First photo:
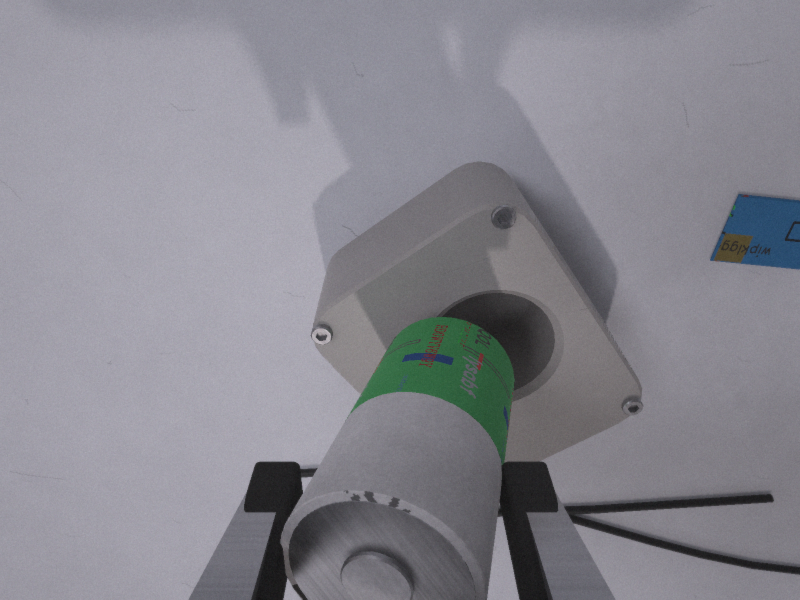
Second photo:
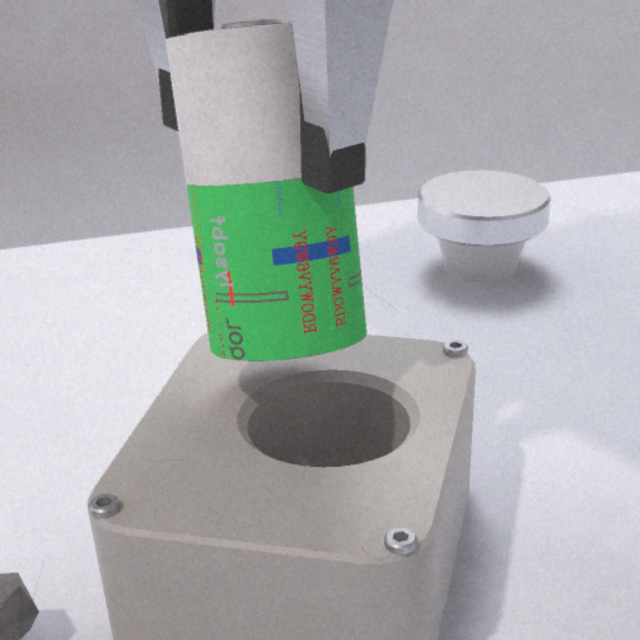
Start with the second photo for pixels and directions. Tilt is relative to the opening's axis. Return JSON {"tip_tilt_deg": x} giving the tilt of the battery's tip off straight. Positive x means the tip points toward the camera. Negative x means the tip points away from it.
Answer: {"tip_tilt_deg": 16}

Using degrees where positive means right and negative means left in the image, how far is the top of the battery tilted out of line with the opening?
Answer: -4°

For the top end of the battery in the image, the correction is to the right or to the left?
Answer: right

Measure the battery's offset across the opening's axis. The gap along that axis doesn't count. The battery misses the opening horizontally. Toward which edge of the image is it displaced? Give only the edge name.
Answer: left

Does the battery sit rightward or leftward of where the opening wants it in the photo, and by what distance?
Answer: Leftward, 7.6 mm

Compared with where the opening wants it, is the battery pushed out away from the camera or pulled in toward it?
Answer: Pushed out

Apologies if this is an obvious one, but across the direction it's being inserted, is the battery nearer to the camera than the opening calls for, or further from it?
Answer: further
